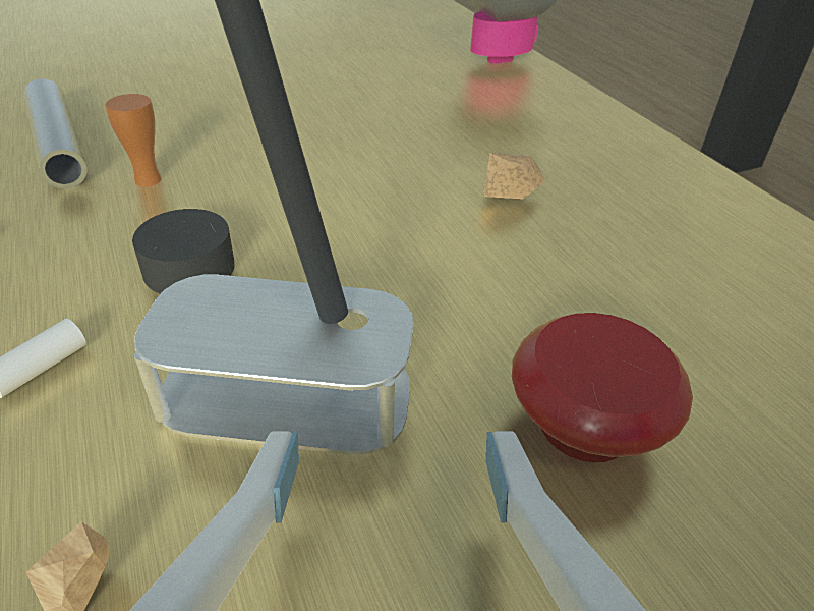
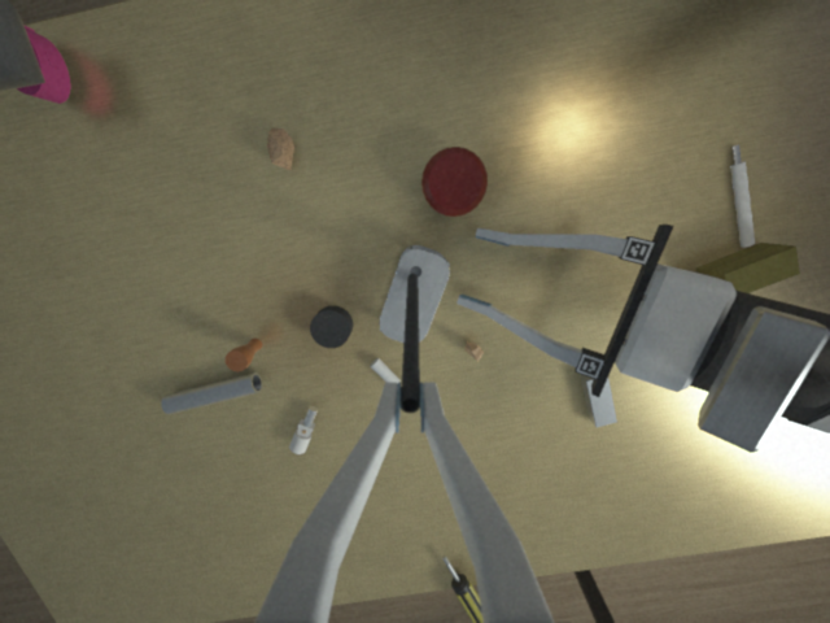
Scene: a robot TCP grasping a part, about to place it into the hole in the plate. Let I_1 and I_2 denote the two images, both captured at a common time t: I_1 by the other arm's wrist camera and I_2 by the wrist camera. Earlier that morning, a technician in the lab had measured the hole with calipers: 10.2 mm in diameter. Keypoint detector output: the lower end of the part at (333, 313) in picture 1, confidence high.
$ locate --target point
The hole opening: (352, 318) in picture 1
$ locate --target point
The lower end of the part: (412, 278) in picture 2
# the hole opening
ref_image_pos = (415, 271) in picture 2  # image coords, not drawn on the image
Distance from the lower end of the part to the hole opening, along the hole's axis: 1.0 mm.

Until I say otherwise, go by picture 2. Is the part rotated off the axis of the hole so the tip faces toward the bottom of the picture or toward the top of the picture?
up

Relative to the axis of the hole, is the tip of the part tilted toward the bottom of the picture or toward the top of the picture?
up

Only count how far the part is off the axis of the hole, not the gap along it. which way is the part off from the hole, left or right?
left

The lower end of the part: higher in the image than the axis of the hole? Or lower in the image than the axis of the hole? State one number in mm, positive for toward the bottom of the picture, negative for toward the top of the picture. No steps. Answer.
+6

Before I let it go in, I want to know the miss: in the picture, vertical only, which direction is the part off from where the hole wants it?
Down
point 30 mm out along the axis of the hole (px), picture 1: (350, 240)
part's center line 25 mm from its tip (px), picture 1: (314, 251)
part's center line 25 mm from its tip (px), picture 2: (412, 290)
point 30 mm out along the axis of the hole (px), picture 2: (416, 278)
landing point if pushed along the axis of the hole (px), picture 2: (412, 278)
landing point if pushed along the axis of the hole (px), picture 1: (333, 315)

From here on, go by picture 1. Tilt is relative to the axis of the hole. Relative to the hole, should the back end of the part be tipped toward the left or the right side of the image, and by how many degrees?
Toward the right side, 10.4 degrees

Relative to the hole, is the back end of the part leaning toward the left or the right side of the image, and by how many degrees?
Toward the left side, 10.4 degrees
